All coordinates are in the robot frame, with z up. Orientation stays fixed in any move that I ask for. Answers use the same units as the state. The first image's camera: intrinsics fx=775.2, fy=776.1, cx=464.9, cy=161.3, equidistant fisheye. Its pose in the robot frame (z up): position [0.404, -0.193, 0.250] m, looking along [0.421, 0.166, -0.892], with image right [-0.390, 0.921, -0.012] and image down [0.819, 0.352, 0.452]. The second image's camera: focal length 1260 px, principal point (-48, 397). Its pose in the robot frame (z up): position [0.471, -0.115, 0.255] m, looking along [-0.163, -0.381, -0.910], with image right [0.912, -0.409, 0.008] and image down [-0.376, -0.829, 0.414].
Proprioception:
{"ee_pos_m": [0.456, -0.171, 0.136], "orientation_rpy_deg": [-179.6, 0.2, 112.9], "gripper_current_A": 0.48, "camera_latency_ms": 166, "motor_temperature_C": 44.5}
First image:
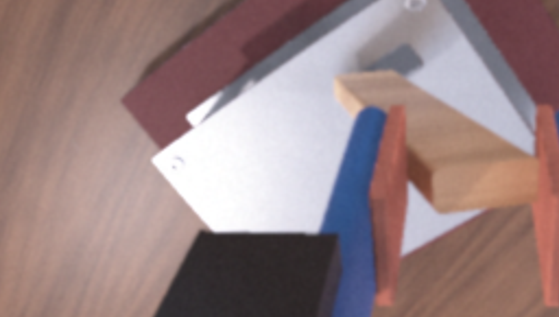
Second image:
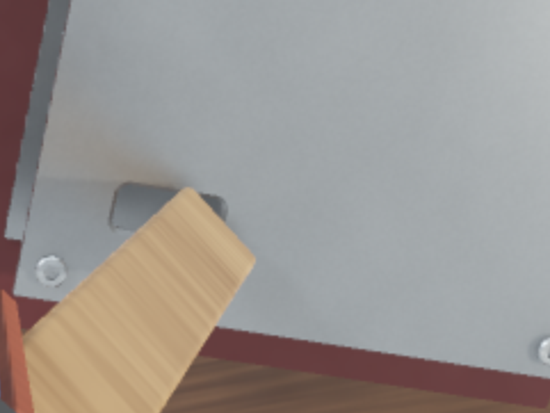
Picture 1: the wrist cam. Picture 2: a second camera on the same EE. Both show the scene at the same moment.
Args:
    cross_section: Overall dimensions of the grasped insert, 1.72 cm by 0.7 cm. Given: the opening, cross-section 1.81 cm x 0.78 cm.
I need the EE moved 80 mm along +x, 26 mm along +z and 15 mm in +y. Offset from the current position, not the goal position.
[0.080, 0.015, 0.026]
